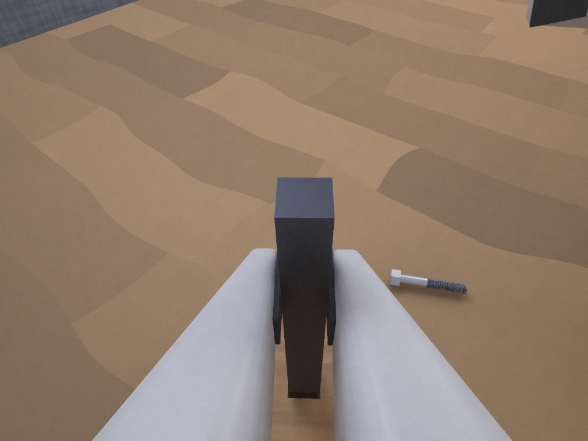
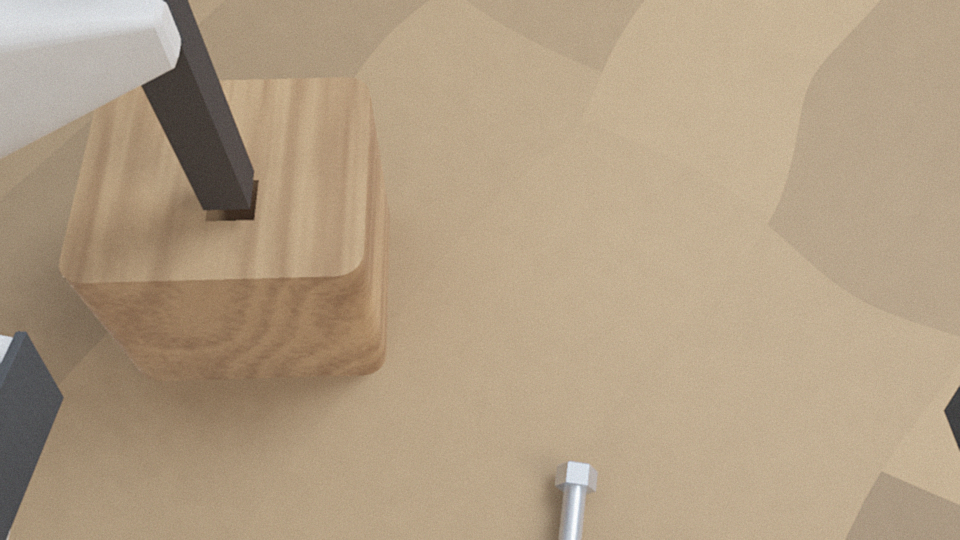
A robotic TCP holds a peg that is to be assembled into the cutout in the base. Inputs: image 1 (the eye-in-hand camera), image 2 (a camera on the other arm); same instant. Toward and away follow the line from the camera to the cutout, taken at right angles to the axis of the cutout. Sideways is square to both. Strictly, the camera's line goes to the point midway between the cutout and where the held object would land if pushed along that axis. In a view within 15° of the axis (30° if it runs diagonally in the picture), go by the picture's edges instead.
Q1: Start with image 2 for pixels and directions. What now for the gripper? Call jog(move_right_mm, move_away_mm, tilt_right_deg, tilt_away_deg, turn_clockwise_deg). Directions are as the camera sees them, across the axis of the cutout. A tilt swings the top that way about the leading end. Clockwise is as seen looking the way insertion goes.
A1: jog(-0.2, 0.1, 1, -1, 0)

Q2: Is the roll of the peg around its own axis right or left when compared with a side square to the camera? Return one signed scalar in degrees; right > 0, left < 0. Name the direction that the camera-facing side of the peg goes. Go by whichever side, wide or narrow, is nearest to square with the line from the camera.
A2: -25

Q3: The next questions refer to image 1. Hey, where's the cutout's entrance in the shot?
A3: [304, 381]

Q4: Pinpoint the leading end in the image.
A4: [304, 376]

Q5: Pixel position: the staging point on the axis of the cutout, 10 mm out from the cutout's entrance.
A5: [304, 368]

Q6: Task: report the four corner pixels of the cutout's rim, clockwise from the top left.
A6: [288, 365], [319, 366], [320, 398], [287, 398]

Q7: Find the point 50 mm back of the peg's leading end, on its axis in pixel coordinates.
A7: [304, 285]

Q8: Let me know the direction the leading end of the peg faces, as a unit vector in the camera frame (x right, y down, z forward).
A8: [0.02, 0.67, 0.74]

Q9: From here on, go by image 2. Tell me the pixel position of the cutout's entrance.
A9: [232, 200]

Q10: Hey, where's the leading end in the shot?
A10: [229, 190]

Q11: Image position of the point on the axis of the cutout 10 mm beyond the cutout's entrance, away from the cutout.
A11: [219, 171]

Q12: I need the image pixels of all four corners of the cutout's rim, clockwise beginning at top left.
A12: [210, 181], [259, 179], [254, 220], [204, 221]

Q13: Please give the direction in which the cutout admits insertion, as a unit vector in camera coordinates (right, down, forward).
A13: [0.00, 0.50, 0.87]

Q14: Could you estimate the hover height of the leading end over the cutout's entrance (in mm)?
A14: 3.5 mm

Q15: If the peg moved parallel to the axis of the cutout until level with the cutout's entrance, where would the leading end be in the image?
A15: [233, 200]

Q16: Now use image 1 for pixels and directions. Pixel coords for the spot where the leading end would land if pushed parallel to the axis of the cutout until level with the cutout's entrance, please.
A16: [304, 381]
